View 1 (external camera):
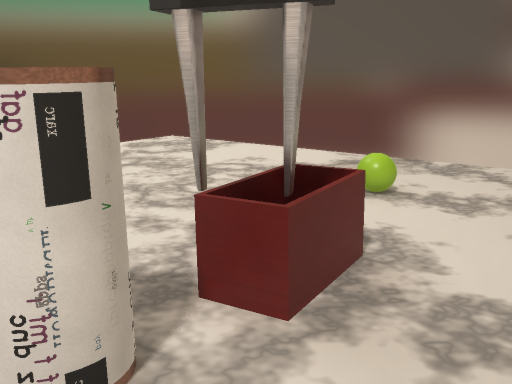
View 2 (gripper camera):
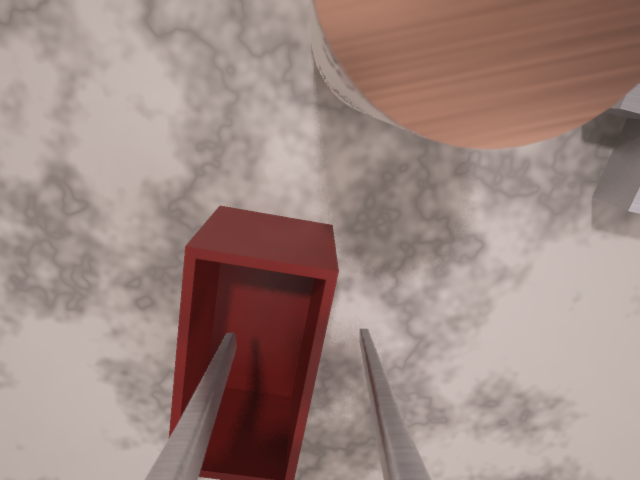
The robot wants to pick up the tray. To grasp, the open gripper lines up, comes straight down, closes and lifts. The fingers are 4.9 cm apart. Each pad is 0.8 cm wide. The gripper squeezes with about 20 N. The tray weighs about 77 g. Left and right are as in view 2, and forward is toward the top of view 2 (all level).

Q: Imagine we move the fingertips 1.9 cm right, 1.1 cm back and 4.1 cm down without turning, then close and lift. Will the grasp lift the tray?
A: Yes
